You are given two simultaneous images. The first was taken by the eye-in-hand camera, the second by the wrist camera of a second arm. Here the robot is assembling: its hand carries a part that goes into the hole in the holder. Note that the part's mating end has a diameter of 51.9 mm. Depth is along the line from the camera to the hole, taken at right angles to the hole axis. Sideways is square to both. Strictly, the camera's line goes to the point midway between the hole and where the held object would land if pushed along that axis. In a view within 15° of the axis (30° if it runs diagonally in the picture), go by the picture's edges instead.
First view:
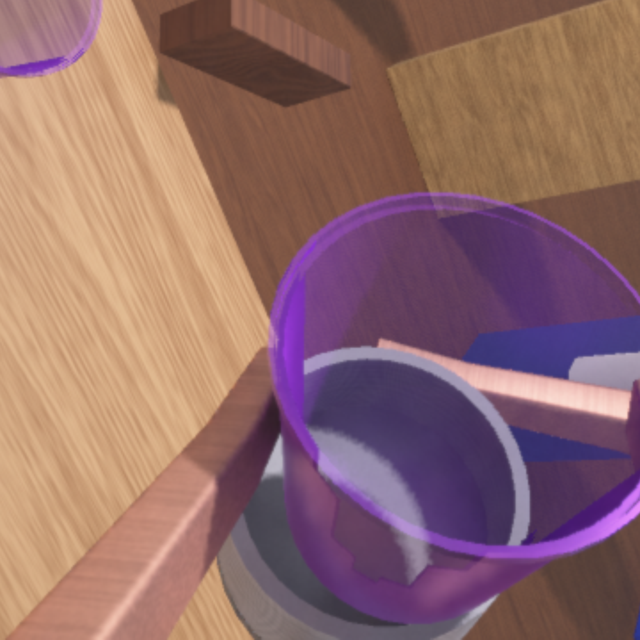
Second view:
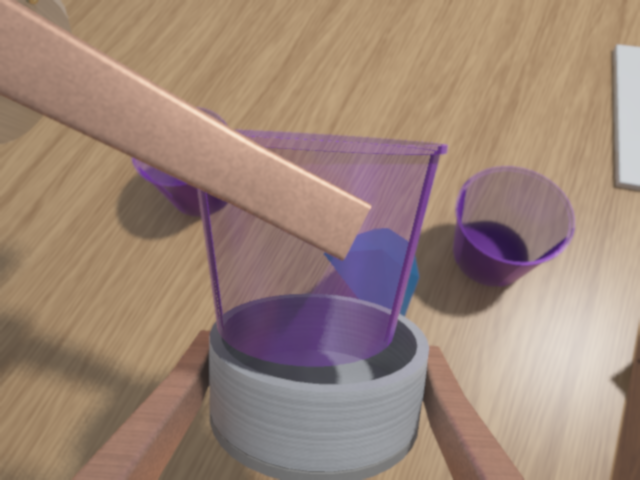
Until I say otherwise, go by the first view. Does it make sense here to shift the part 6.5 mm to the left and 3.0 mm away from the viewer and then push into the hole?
Yes. It's already straight, so go ahead.
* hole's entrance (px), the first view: (382, 477)
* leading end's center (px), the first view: (410, 491)
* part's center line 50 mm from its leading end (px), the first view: (476, 359)
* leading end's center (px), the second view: (306, 322)
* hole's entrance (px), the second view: (319, 332)
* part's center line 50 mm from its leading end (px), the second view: (315, 152)
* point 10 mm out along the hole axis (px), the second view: (321, 302)
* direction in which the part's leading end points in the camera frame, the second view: [-0.06, 0.97, 0.24]
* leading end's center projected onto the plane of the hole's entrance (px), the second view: (305, 339)
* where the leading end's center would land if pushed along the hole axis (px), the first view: (404, 502)
